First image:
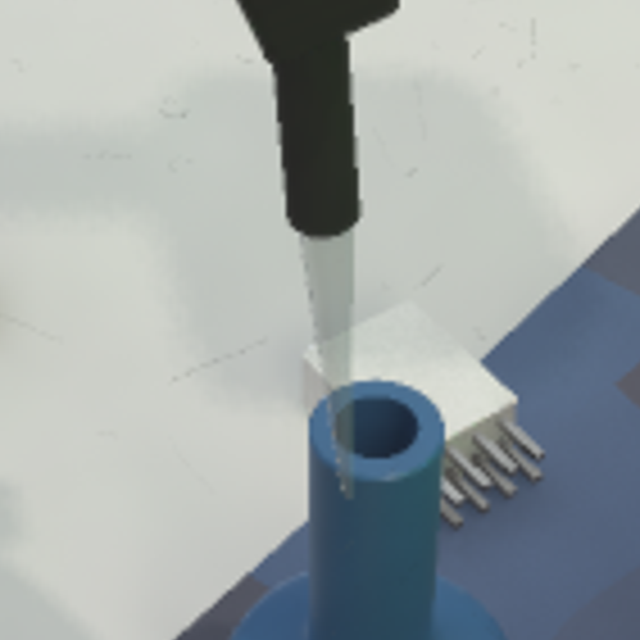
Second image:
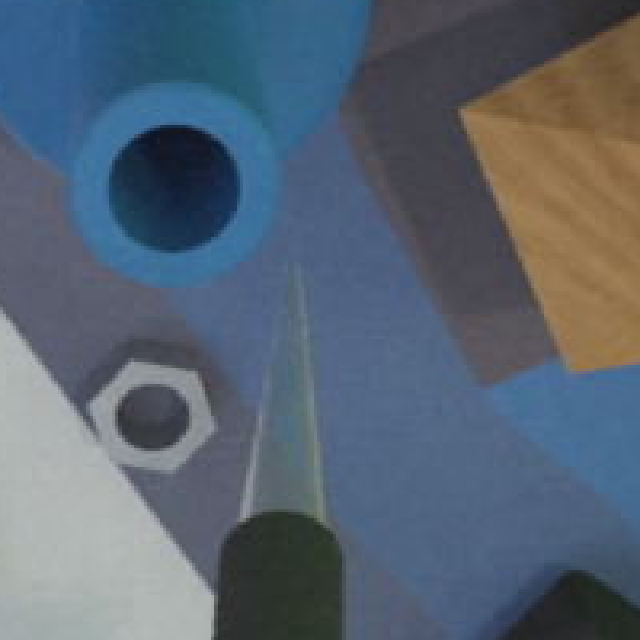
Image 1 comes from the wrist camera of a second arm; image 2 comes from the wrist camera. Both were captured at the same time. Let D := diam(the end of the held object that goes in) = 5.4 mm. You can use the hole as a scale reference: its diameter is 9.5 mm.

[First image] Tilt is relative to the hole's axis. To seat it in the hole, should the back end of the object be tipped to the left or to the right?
right
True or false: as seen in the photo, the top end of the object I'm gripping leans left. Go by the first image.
True
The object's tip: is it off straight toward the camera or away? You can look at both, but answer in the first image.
Toward, by 4°.
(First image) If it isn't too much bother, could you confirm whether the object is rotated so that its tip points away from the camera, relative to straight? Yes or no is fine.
No
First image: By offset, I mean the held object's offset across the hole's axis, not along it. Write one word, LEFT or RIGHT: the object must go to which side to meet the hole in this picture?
RIGHT
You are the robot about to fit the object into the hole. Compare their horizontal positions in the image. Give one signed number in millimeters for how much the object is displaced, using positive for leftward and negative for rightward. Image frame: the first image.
+3 mm
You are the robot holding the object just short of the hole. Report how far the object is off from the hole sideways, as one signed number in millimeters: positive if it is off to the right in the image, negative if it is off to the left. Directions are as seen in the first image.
-3 mm
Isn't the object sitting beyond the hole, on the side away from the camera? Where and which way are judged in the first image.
No
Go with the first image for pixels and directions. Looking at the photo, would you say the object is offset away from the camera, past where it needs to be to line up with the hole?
No
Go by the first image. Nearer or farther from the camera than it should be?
nearer
